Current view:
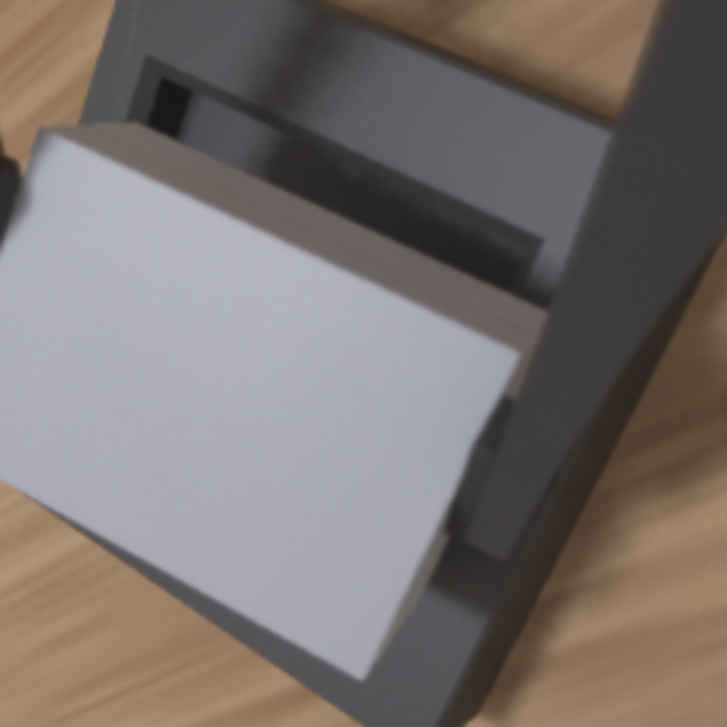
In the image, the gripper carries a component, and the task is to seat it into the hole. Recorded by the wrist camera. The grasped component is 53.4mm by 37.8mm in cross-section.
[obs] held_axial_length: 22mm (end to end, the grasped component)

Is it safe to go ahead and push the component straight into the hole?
No. Tilt the component's tail end 6° toward the top of the picture and 9° away from the viewer, pivoting on its leading end. Move the component 7.6 mm toward the top of the picture and 5.9 mm away from the viewer. Then slide it straight in.
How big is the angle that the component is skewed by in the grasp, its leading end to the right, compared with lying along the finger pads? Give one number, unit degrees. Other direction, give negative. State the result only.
0
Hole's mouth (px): [268, 302]
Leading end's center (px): [276, 364]
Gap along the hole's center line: 10.4 mm
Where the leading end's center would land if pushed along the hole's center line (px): [318, 356]
